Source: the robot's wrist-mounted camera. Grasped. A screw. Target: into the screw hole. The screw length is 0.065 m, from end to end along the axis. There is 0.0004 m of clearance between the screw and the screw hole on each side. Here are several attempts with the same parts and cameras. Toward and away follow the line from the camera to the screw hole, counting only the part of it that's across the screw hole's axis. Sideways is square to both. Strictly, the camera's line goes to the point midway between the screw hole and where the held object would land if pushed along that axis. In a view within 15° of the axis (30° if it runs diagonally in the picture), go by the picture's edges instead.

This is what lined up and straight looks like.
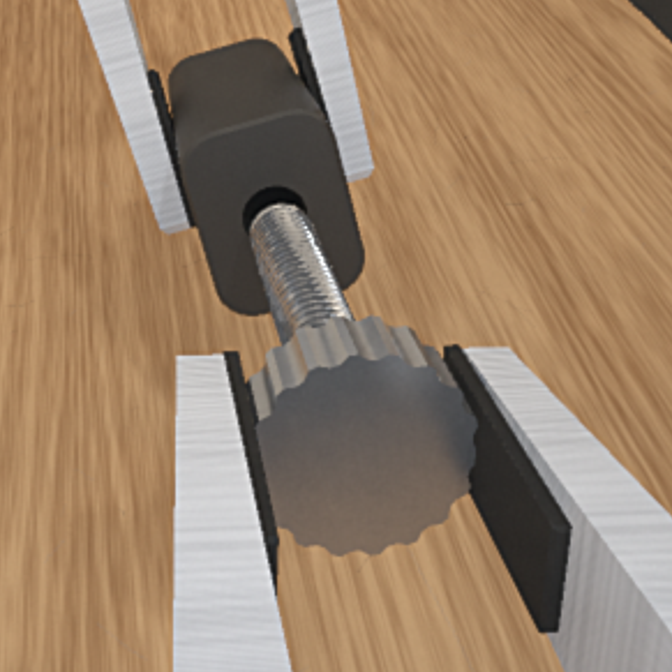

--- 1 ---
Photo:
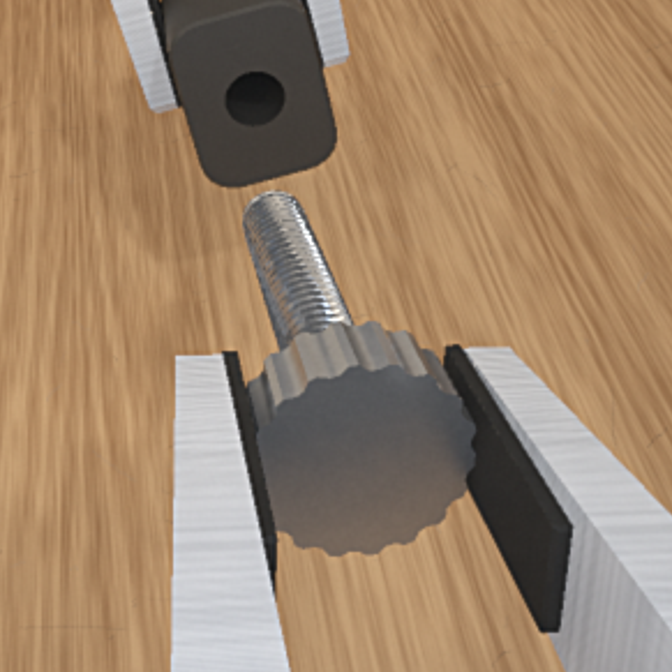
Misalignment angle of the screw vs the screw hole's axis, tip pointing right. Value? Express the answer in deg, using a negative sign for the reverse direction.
-3
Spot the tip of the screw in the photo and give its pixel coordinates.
(272, 217)
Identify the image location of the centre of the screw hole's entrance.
(255, 99)
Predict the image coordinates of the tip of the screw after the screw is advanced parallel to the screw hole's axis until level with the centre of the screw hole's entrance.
(252, 143)

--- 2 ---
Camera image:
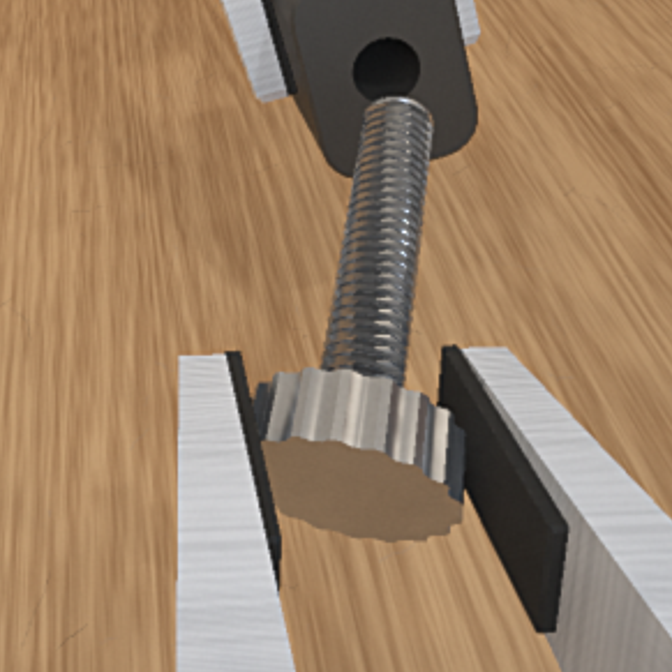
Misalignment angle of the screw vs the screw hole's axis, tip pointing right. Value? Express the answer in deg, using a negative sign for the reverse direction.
+17
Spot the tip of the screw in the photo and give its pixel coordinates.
(398, 118)
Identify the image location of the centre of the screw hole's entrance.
(386, 70)
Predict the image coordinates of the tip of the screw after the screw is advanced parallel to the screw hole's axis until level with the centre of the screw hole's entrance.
(378, 94)

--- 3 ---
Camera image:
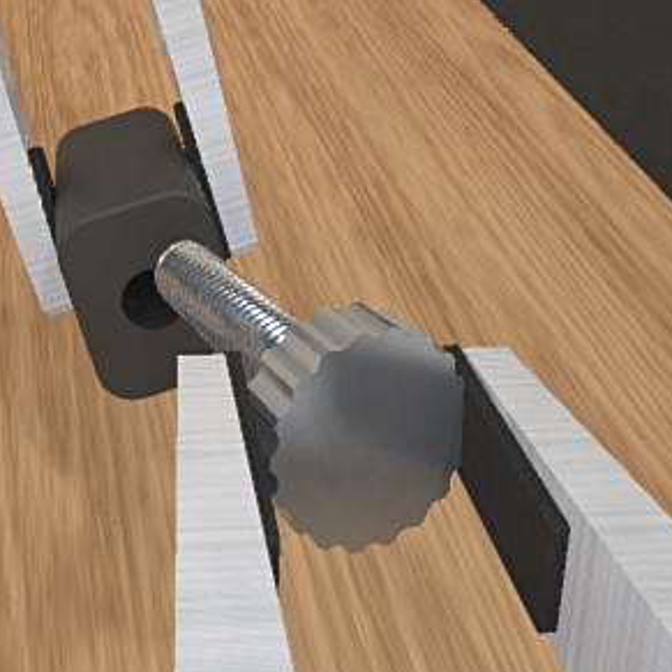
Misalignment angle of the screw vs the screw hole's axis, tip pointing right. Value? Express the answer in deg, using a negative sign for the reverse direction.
-15
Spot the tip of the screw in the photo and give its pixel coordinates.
(183, 271)
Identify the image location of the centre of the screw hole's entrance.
(154, 299)
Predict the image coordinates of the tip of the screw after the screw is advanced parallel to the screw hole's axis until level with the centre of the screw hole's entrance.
(179, 257)

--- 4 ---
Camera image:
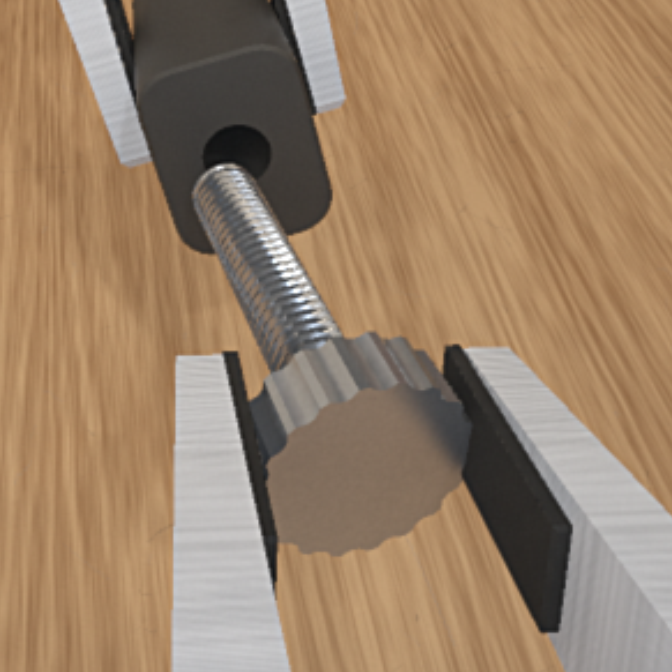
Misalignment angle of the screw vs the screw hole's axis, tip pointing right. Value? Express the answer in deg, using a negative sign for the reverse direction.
-10
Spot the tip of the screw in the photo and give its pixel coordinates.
(222, 190)
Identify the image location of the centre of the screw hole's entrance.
(237, 155)
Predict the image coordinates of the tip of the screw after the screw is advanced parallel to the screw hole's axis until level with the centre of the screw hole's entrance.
(220, 180)

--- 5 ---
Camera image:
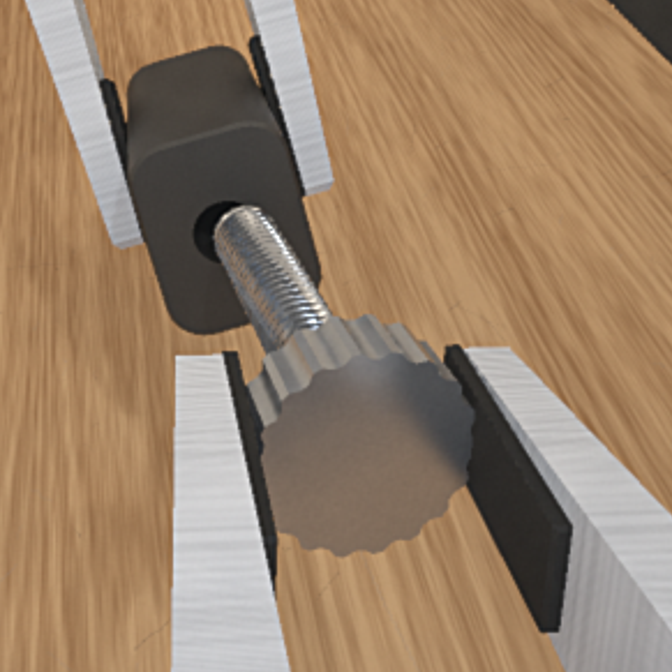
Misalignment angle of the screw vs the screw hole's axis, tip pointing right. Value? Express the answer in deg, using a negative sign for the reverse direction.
-6
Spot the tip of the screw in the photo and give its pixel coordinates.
(244, 234)
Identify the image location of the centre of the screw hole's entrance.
(226, 232)
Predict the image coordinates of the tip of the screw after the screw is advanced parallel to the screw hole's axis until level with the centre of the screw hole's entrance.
(243, 232)

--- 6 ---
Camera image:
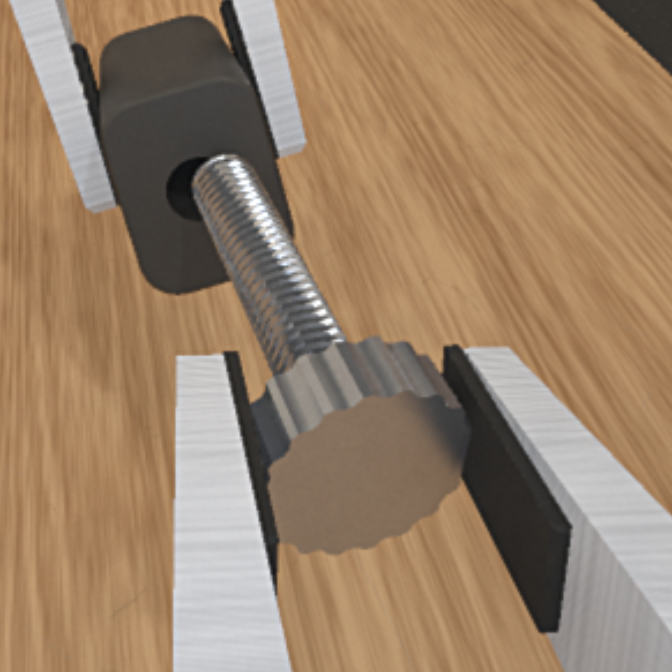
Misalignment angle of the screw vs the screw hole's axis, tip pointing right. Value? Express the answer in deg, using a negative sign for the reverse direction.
-5
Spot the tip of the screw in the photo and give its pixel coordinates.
(222, 180)
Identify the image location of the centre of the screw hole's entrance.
(199, 189)
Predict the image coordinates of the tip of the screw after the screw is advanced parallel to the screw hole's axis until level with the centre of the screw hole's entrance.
(219, 170)

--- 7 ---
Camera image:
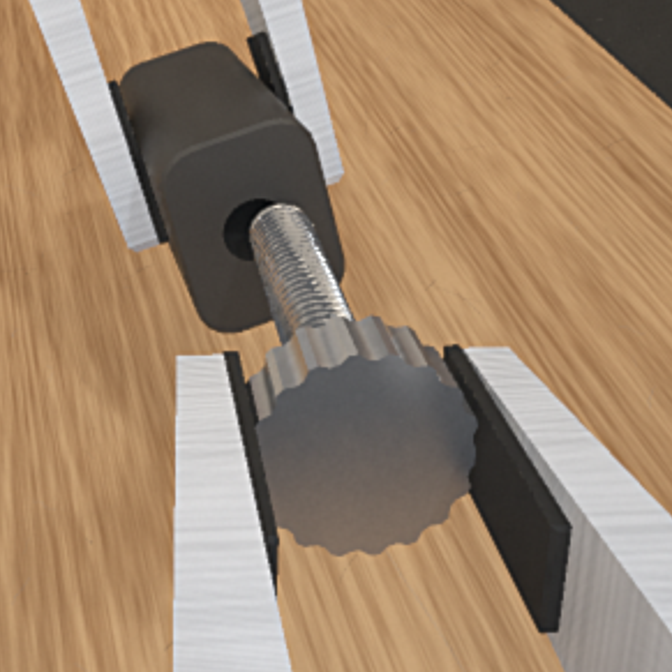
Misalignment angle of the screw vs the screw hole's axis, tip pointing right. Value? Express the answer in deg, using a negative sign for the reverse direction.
+6
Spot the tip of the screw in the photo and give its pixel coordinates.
(280, 232)
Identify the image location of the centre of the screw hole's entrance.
(256, 230)
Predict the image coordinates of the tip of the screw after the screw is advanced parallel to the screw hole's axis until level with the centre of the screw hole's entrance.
(278, 229)
